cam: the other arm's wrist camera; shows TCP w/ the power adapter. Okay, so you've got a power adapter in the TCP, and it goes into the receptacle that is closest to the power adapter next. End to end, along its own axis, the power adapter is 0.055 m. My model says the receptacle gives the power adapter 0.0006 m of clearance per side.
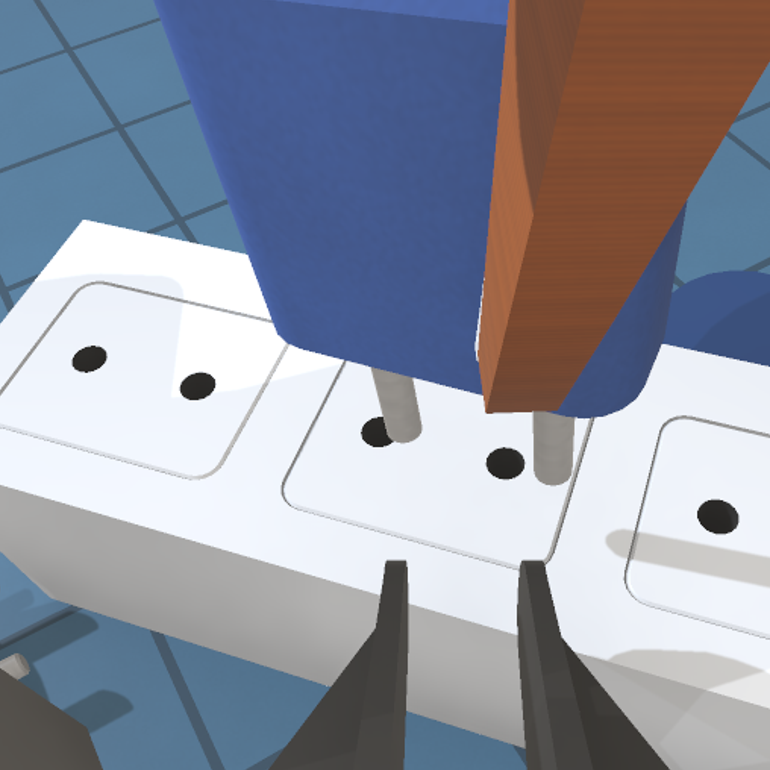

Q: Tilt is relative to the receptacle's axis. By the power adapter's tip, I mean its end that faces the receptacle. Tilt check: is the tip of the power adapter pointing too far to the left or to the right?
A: right

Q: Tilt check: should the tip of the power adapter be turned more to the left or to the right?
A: left

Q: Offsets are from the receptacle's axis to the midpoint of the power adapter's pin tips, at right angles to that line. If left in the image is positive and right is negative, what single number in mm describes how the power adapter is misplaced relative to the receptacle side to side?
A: -4.6 mm

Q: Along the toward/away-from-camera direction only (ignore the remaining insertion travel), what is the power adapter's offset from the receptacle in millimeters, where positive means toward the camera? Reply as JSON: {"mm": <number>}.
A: {"mm": 12.4}

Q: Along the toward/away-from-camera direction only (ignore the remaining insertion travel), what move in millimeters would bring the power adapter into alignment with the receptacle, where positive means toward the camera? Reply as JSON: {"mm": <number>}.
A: {"mm": -12.4}

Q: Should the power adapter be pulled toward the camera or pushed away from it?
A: pushed

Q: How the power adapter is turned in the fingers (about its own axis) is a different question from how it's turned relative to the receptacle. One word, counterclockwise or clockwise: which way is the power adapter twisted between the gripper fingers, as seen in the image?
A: clockwise

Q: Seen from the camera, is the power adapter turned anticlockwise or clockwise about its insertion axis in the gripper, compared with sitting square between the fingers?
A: Clockwise

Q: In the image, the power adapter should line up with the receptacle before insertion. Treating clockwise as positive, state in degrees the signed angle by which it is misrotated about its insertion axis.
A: +5.1°

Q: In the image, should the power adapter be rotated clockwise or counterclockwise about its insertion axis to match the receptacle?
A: counterclockwise

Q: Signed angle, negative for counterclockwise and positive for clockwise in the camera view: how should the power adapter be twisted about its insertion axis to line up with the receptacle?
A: -5.1°

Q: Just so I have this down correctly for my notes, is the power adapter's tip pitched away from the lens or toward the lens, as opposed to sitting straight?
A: Toward
